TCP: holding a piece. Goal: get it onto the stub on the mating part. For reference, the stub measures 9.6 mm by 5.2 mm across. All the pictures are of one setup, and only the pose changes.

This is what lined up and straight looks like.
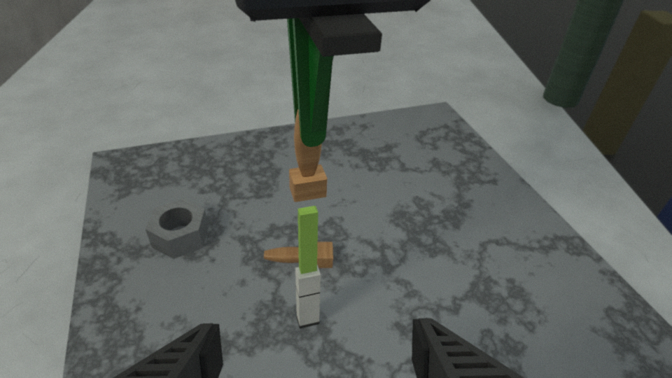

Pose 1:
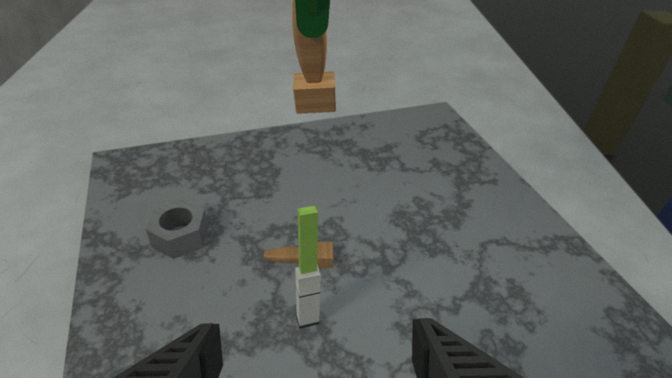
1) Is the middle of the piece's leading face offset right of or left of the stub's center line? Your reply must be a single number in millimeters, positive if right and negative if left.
3.4

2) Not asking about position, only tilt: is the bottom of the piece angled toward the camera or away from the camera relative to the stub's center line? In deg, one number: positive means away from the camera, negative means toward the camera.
4

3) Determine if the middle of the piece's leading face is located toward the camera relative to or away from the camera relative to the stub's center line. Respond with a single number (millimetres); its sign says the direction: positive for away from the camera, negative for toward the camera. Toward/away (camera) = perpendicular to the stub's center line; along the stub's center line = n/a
-3.8

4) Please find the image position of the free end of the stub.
(307, 208)

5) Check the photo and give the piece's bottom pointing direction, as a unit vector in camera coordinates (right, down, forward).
[0.04, 0.70, 0.71]

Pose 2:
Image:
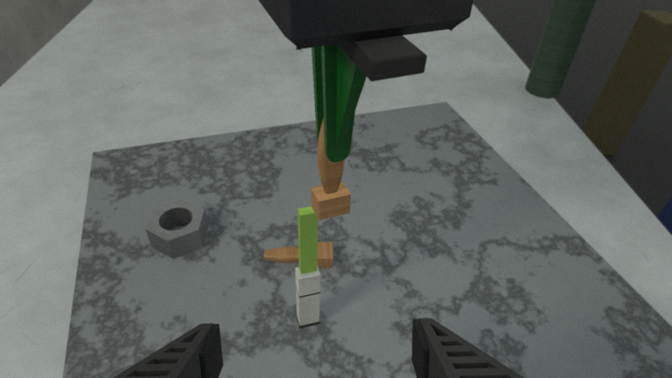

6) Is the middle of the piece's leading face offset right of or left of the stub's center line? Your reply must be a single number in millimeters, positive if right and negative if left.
11.4

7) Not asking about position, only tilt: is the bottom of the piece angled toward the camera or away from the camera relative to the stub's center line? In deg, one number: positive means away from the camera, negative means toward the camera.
-6

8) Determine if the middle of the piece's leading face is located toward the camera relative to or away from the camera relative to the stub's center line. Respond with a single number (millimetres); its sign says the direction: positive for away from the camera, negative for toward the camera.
-6.9

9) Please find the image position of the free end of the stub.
(307, 208)

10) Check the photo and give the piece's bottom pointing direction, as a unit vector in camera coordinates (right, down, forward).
[-0.01, 0.82, 0.57]

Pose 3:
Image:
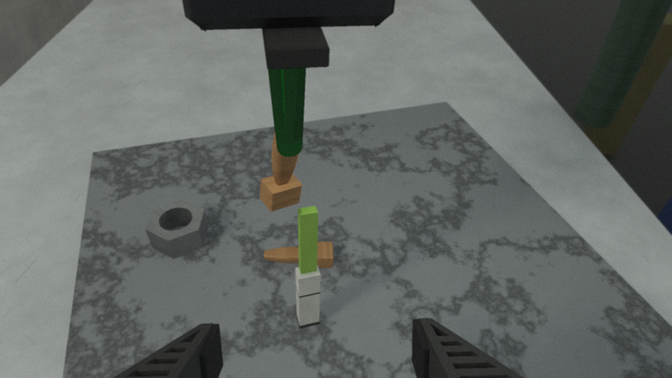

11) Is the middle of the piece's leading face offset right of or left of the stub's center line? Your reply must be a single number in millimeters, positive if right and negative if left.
-14.1

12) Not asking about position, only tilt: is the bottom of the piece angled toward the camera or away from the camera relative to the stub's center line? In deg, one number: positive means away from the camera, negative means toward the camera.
-1

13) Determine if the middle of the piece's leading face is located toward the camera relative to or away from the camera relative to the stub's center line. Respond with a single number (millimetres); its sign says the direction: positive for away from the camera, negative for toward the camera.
-3.0

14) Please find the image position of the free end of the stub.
(307, 208)

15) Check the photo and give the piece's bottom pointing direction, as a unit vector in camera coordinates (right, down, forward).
[-0.17, 0.77, 0.62]

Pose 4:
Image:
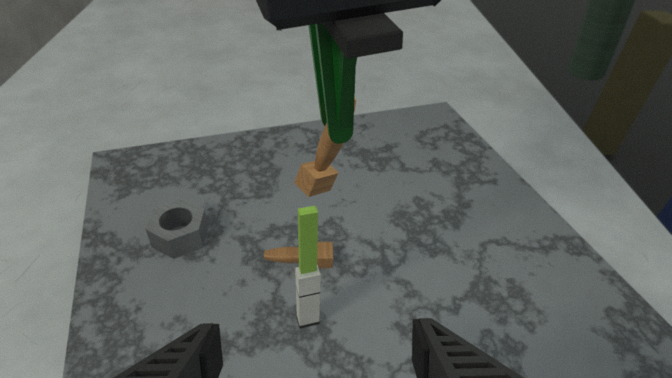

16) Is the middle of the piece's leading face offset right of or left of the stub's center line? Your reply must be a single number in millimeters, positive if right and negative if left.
2.2

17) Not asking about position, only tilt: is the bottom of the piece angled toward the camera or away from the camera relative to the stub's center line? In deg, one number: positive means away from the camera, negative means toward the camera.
-5

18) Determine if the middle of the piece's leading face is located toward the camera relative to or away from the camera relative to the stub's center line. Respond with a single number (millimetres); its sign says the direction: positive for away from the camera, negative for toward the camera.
3.4

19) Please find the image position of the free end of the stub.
(307, 208)

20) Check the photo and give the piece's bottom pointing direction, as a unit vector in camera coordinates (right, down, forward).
[-0.35, 0.77, 0.53]

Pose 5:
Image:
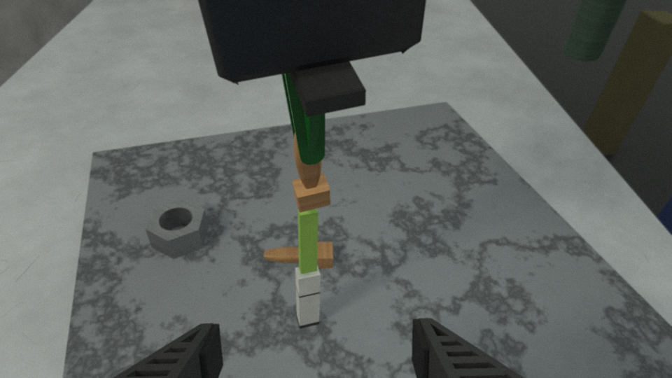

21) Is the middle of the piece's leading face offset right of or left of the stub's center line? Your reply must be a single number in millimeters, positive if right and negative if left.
2.3

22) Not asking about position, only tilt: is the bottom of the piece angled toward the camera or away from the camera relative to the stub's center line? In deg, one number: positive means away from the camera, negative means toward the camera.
7

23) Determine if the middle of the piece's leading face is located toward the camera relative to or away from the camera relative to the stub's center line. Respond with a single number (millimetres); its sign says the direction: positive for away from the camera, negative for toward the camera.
0.4

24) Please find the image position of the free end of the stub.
(307, 208)

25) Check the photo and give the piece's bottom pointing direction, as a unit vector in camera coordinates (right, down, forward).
[0.03, 0.66, 0.75]

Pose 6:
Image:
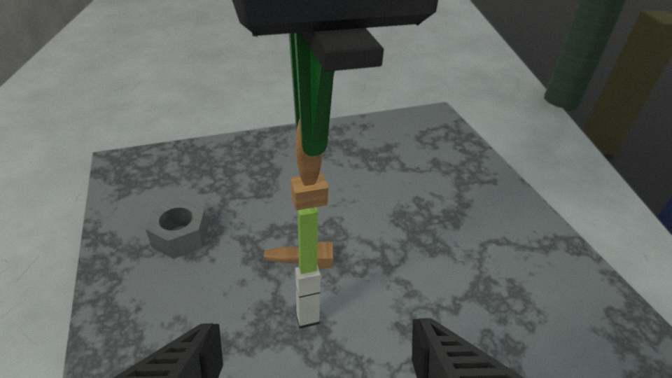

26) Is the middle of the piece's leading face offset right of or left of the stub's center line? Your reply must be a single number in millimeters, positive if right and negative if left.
0.6

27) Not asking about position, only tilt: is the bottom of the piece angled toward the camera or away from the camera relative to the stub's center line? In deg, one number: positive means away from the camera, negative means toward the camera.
0

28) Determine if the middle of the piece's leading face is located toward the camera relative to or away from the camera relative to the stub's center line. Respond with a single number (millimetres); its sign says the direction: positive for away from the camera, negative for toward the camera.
-2.3

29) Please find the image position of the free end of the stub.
(307, 208)

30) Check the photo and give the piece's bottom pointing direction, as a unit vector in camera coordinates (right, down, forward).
[-0.04, 0.76, 0.65]

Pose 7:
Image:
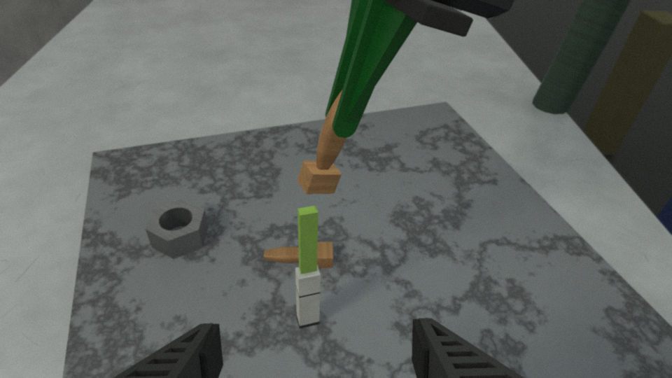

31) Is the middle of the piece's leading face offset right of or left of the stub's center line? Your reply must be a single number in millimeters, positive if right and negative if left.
3.8

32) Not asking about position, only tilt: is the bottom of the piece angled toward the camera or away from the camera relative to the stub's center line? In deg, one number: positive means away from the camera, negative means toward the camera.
-9

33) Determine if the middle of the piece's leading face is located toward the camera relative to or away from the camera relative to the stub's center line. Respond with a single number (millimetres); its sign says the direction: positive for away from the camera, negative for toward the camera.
1.1

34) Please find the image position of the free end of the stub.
(307, 208)

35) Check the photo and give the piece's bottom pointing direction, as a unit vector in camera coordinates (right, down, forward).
[-0.30, 0.82, 0.49]
